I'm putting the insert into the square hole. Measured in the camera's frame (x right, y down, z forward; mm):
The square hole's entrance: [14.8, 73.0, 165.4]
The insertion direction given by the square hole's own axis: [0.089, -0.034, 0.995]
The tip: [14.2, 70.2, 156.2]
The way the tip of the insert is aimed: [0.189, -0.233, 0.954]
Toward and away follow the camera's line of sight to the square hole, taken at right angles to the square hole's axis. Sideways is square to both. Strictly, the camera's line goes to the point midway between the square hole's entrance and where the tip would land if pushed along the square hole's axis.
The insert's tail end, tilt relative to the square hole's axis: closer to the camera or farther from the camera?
farther
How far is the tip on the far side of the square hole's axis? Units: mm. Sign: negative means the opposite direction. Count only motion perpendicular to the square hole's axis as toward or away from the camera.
-3
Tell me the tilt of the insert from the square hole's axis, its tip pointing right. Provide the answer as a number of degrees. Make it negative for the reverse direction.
5.9
